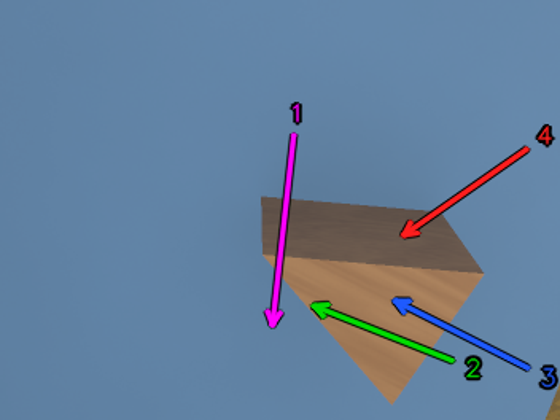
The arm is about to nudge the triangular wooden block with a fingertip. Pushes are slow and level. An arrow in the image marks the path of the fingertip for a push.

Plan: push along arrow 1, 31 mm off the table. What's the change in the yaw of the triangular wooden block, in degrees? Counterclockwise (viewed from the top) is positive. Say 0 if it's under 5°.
59
